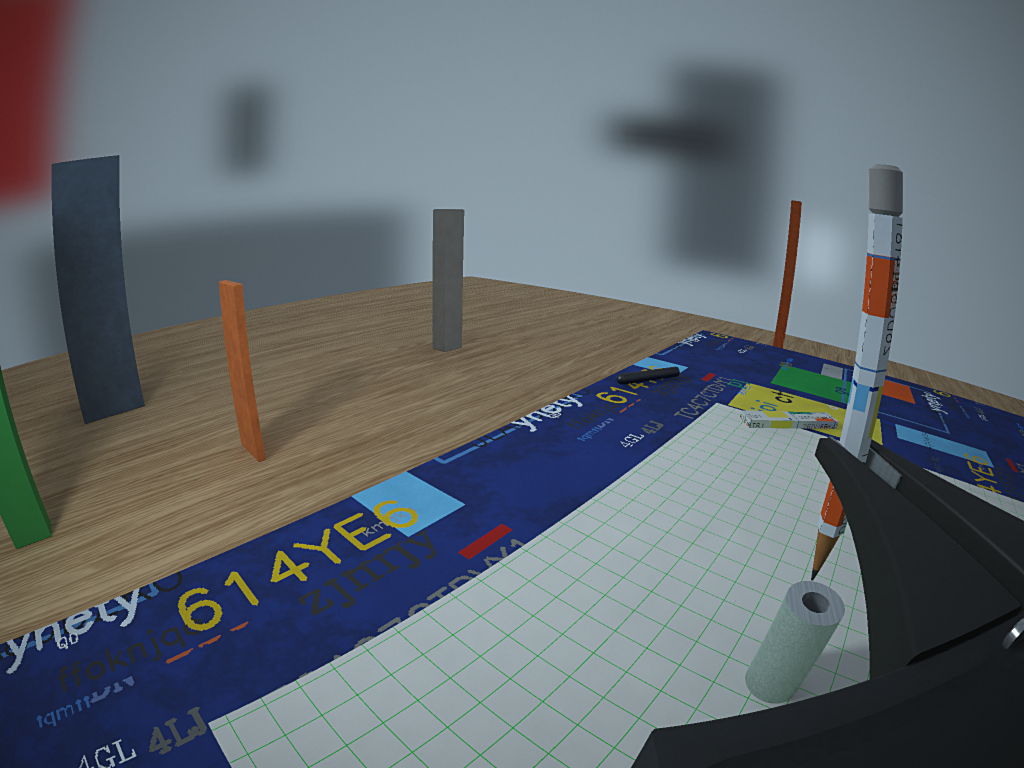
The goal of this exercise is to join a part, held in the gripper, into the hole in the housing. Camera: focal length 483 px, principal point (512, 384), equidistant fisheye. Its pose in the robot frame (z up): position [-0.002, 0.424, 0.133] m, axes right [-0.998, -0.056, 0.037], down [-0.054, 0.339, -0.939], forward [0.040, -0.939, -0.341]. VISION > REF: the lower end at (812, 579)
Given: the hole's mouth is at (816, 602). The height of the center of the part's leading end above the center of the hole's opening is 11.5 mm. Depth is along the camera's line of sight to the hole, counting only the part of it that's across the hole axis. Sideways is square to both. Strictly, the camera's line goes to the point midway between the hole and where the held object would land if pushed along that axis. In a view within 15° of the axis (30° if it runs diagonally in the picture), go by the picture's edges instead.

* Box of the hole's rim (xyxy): [802, 591, 829, 613]
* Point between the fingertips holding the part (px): (840, 444)
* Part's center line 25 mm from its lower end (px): (837, 504)
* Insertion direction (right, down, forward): [-0.04, 0.94, 0.34]
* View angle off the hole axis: 53 deg
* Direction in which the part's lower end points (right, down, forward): [0.05, 0.94, 0.34]
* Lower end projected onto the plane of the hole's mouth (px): (797, 609)
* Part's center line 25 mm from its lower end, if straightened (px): (844, 503)
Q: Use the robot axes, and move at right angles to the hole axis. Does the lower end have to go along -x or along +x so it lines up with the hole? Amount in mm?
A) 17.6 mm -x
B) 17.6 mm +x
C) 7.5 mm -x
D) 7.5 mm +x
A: C
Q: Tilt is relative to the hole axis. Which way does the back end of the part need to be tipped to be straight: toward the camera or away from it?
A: The back end needs to be tipped away from the camera.
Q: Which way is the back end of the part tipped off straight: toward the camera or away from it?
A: The back end is tipped toward the camera.
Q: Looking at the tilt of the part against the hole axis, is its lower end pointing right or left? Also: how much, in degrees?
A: 3 deg right
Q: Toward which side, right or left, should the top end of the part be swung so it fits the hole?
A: right
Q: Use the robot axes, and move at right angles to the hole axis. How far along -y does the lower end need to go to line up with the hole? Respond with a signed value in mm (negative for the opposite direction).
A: 1.9
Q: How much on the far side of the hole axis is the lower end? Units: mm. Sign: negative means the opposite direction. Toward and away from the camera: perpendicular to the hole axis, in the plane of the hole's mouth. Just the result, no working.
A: -6.6
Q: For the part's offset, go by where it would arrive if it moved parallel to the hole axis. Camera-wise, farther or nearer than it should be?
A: Nearer
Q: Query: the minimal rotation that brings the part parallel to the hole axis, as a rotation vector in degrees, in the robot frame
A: [0, -5, 0]
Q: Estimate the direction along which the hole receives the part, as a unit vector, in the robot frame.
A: [0.00, 0.00, -1.00]
